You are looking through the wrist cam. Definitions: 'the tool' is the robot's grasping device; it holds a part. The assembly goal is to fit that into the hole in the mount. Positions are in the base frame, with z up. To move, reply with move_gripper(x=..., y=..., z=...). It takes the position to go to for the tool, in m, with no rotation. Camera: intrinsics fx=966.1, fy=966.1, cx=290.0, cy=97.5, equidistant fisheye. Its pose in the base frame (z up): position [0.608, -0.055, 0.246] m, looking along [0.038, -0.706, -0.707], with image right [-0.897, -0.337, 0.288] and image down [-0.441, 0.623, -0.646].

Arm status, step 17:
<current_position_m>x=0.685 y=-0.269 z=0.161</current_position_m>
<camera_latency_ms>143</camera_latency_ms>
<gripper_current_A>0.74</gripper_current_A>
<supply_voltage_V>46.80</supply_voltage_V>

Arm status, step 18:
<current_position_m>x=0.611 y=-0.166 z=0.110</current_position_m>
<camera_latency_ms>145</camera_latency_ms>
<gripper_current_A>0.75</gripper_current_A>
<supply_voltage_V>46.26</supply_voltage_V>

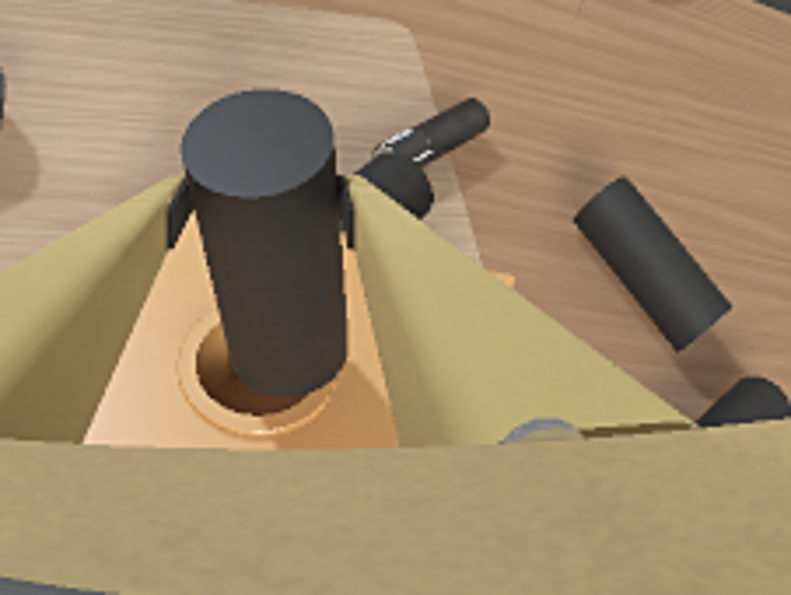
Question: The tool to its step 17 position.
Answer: move_gripper(x=0.685, y=-0.269, z=0.161)

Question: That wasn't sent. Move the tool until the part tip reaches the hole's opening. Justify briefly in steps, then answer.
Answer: Now at x=0.611 y=-0.166 z=0.110
Move by x=0.004 y=0.001 z=-0.010
x: 0.611 + 0.004 = 0.615
y: -0.166 + 0.001 = -0.165
z: 0.110 - 0.010 = 0.100
So: move_gripper(x=0.615, y=-0.165, z=0.100)
